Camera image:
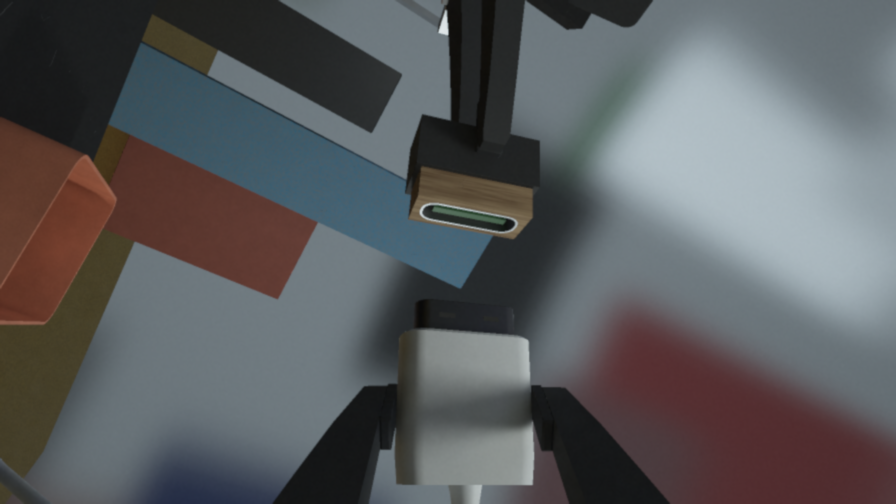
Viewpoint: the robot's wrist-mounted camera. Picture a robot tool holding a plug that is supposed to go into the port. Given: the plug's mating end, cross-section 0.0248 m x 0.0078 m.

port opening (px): (469, 218)
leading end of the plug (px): (464, 306)
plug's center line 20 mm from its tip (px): (464, 389)
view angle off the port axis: 61°
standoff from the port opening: 25 mm
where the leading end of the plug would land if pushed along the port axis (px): (469, 218)
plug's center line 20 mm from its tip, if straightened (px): (459, 388)
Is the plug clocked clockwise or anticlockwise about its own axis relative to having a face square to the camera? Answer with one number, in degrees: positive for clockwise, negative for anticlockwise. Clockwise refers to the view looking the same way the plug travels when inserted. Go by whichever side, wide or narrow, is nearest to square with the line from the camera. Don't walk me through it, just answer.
19
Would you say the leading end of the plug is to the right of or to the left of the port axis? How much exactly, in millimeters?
0 mm
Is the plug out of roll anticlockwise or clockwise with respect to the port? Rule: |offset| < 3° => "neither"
neither
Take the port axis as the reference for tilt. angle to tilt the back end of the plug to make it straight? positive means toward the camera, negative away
+3°
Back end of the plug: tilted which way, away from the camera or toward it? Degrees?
Away from the camera, 3°
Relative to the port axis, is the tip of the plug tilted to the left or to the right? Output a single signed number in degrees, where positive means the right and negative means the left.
-3
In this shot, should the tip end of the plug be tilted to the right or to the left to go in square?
It should be tilted to the right.
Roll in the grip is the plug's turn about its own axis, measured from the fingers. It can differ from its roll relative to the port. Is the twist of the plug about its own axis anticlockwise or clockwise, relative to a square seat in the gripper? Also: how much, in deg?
17° clockwise
